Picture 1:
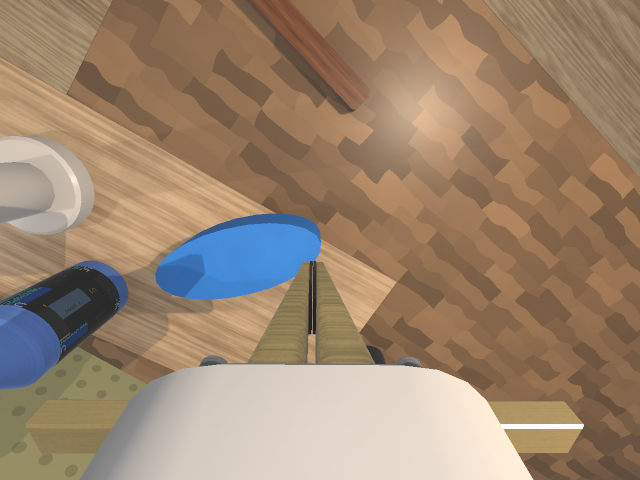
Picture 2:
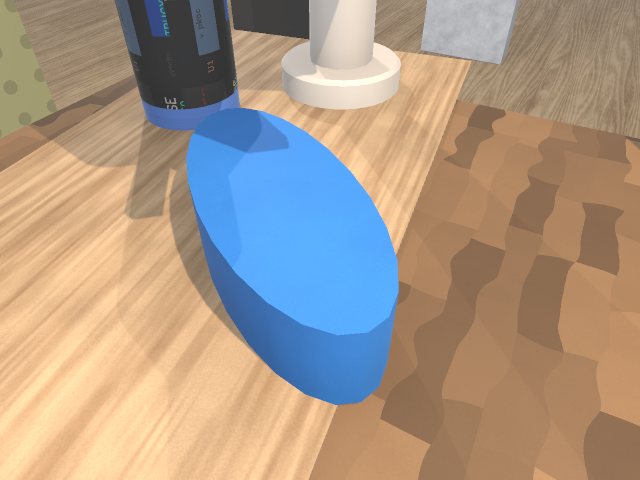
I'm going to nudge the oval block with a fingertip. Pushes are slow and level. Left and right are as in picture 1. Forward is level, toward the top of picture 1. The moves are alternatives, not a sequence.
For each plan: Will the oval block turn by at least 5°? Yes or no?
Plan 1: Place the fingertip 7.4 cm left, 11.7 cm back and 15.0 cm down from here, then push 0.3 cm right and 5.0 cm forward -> No
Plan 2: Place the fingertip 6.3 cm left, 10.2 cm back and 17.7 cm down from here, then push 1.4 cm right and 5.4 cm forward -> Yes
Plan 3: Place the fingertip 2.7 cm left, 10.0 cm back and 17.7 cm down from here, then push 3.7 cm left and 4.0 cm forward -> No
